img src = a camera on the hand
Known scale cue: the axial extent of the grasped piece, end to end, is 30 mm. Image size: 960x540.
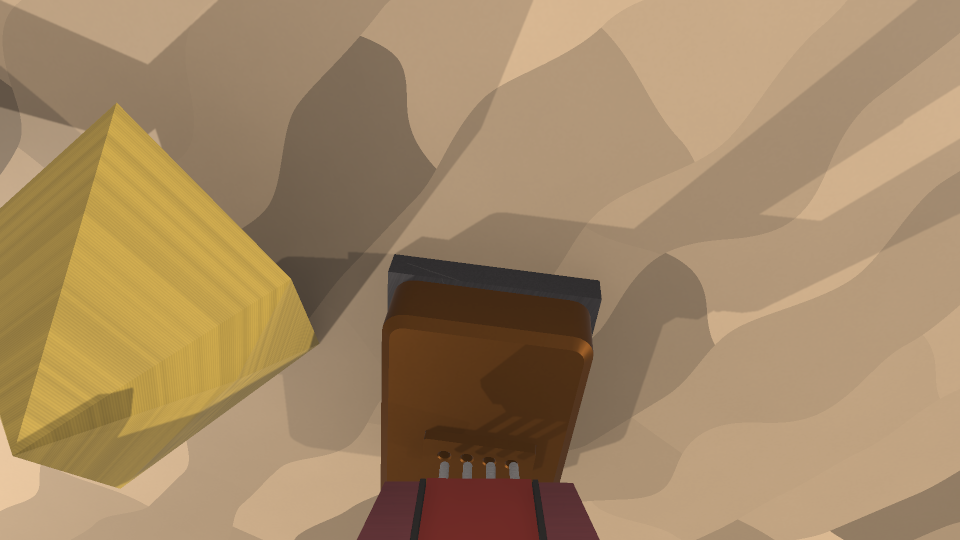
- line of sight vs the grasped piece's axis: 31.1 degrees
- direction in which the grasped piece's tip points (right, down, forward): [0.00, -0.25, 0.97]
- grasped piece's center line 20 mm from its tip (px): (478, 522)

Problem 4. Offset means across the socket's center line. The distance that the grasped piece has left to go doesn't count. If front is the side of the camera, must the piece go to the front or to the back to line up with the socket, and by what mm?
To the back, 0.9 mm.

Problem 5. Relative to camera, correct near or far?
Far

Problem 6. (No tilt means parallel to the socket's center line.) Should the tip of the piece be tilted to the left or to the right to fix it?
The tip should be tilted to the right.

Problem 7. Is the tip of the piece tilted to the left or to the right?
The tip is tilted to the left.
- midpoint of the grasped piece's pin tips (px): (479, 465)
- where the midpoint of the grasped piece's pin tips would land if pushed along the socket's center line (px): (480, 457)

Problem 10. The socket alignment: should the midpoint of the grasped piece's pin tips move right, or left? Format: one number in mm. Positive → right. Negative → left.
-0.4

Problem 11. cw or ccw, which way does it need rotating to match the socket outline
cw
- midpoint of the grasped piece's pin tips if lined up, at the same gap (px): (476, 468)
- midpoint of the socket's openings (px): (477, 460)

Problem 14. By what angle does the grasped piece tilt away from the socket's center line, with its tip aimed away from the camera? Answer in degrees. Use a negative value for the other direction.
20.8
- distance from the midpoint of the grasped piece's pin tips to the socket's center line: 1.0 mm
